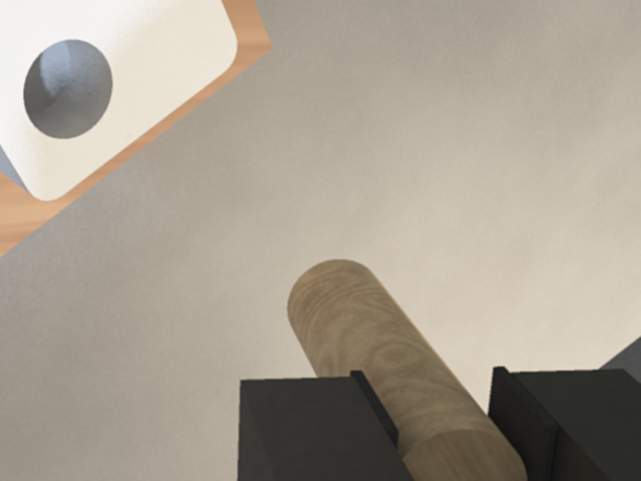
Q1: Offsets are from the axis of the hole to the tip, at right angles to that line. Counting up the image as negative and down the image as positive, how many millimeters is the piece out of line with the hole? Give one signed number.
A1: +7.7 mm

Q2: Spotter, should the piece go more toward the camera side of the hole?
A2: Yes

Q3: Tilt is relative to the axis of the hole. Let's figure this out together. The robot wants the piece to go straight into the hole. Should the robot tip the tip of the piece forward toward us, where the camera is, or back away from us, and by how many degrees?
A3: Forward toward us, 25 degrees.
